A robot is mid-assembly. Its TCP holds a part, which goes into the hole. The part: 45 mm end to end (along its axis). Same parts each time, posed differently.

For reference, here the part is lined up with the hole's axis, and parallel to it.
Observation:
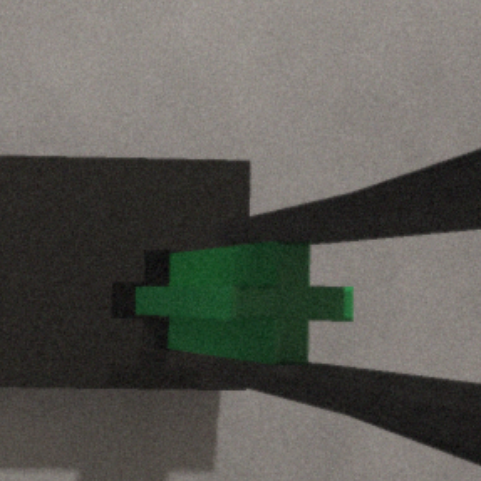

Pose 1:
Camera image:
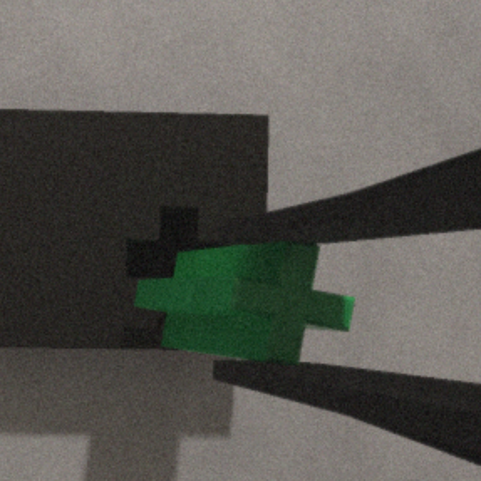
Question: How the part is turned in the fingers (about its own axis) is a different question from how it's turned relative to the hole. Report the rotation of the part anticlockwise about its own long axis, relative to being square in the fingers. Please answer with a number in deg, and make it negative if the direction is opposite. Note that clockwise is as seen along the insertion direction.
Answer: -9
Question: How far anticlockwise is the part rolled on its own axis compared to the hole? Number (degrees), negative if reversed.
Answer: -9
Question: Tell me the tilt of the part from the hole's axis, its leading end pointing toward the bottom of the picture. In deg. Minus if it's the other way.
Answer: 0
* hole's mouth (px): [178, 259]
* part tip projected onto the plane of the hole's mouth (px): [171, 301]

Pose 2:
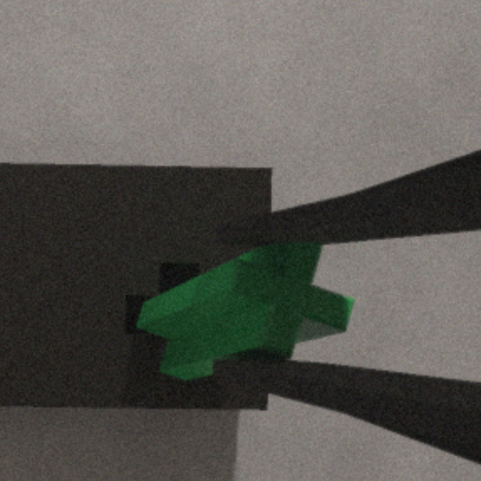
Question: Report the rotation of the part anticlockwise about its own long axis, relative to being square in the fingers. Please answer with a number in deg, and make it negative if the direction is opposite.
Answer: -19
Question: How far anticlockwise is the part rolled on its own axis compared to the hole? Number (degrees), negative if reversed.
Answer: -19
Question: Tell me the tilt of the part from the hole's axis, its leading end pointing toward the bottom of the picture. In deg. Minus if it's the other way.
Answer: 9
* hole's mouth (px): [178, 316]
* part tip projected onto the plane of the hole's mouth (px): [181, 330]

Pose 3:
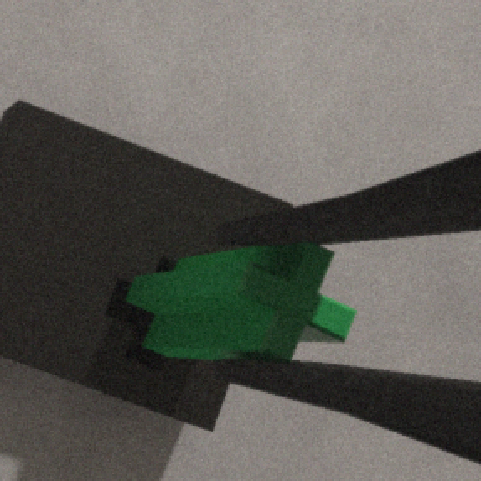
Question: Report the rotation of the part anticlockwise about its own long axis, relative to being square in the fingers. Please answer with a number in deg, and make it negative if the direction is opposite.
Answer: -23
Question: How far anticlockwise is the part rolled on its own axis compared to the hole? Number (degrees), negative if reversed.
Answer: -4
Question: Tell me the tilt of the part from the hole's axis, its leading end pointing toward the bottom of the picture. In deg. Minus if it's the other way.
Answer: 3
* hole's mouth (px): [160, 314]
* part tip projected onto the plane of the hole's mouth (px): [169, 307]

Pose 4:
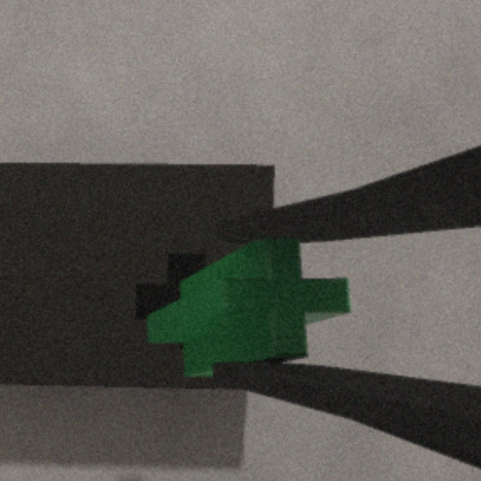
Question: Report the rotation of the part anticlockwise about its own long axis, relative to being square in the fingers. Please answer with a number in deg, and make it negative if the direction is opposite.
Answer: 1
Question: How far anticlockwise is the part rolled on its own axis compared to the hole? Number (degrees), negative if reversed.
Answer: 1
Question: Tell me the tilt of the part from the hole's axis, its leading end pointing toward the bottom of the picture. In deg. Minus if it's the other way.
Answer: 9
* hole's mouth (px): [185, 302]
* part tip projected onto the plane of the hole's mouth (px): [169, 326]

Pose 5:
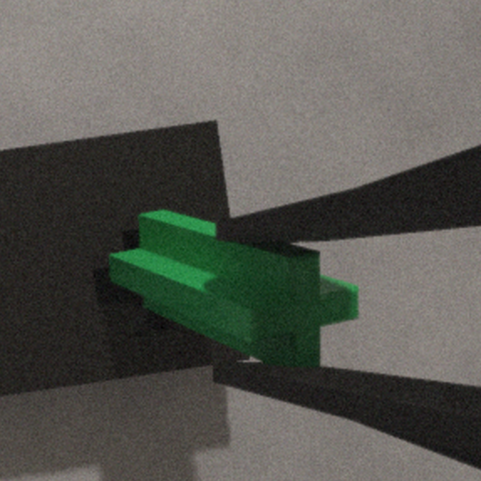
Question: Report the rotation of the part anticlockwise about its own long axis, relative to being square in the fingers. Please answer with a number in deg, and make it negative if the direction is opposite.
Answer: 12
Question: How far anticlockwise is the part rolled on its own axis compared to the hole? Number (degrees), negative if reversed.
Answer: 2
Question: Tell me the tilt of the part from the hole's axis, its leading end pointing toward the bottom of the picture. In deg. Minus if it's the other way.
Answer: -14
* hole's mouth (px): [148, 280]
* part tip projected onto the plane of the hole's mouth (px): [146, 258]

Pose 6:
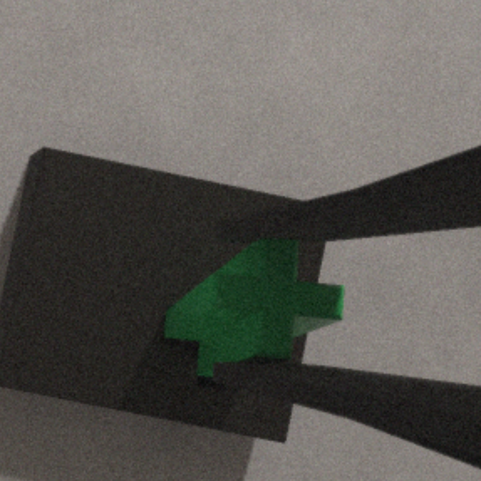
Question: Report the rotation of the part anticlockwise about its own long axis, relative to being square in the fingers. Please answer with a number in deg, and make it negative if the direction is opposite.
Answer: -5
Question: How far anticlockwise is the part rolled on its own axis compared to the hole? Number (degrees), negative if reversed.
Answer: 5
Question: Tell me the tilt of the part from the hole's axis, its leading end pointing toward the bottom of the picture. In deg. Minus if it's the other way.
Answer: 8
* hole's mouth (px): [215, 334]
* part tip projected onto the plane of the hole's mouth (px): [209, 329]

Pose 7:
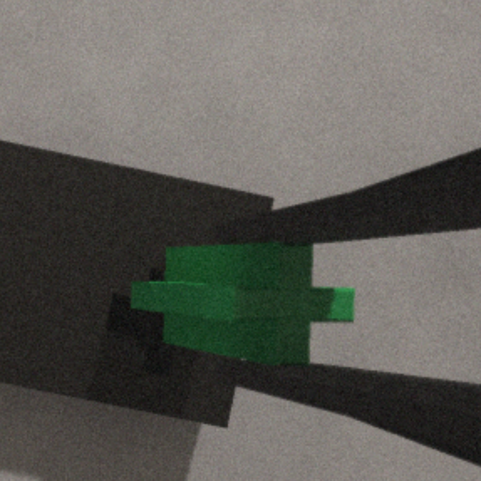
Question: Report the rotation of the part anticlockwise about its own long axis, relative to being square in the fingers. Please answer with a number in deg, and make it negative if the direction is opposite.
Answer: 0
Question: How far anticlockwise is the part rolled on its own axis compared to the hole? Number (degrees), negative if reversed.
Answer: 11
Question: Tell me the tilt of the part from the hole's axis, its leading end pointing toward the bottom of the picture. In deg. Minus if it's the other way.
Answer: -2
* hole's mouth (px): [159, 322]
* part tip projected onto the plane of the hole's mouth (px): [165, 295]
